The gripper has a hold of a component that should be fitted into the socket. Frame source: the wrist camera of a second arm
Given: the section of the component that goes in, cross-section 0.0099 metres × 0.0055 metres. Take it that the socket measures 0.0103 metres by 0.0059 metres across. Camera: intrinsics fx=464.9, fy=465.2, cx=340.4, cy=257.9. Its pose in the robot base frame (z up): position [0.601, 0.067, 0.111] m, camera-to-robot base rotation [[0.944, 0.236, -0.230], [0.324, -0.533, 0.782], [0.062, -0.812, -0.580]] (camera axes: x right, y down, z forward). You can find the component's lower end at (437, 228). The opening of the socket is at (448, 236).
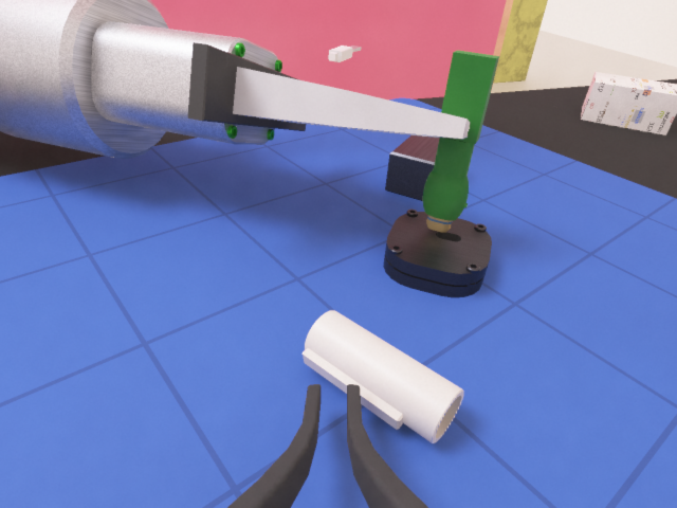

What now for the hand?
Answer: Tilt the component's tail end 4.3° toward the viewer, pivoting on its tip. Turn it 5.6° anticlockwise, as seen from its tail end. Shift the component 4.9 mm to the right and 1.7 mm toward the viewer. Then guide it straight in.

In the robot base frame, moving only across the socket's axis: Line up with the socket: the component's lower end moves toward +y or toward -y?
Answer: -y

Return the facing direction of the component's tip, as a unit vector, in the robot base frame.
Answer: [0.00, -0.08, -1.00]

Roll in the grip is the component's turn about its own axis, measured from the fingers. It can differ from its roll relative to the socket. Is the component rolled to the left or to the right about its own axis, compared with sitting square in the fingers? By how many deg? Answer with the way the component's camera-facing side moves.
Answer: Left, 5.4°

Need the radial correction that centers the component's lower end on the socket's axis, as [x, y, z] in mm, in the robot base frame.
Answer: [5.0, -1.5, 0.0]

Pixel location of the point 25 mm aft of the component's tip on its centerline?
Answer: (450, 170)

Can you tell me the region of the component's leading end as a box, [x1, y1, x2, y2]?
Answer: [427, 224, 447, 232]

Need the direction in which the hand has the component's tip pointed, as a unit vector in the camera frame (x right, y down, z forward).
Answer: [-0.09, 0.85, 0.52]

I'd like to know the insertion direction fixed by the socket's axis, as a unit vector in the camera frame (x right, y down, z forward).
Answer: [-0.06, 0.81, 0.58]

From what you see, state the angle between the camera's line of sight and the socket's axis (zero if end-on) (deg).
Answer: 59.1°

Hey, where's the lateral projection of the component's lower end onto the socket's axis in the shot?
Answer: (449, 233)

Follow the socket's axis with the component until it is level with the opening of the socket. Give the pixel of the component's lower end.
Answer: (436, 231)
